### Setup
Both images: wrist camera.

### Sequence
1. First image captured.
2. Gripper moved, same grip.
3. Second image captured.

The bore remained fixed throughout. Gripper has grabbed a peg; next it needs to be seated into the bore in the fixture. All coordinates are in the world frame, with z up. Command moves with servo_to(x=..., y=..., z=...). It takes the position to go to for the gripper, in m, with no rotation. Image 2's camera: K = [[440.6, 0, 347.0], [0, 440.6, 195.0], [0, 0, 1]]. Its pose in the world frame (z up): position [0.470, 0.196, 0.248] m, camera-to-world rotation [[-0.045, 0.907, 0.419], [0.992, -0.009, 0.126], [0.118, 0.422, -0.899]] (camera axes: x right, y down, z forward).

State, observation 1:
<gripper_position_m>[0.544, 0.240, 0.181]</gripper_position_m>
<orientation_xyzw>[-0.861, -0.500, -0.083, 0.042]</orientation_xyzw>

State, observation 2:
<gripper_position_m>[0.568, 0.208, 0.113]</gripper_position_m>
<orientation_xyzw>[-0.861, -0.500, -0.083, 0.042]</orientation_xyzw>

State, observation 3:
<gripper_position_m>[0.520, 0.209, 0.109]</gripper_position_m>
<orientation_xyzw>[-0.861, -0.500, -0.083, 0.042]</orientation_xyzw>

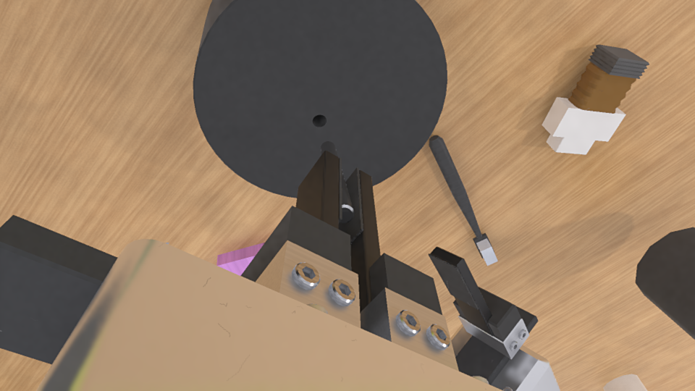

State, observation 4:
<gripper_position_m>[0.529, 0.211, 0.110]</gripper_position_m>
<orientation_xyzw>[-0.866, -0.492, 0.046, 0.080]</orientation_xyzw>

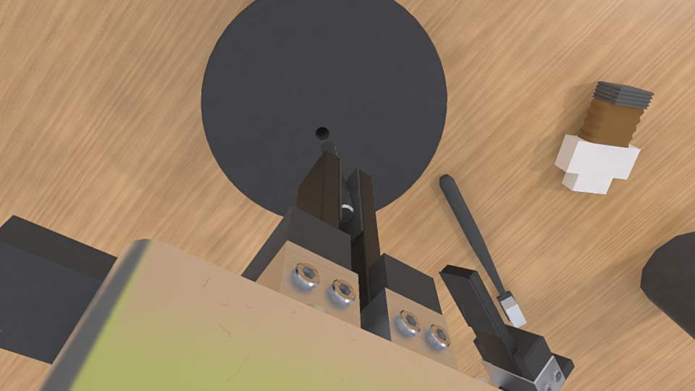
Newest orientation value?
[-0.866, -0.492, 0.046, 0.080]
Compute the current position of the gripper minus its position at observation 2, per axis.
[-0.039, 0.003, -0.003]
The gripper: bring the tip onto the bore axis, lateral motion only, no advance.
servo_to(x=0.530, y=0.210, z=0.110)
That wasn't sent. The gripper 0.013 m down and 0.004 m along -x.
servo_to(x=0.525, y=0.211, z=0.097)
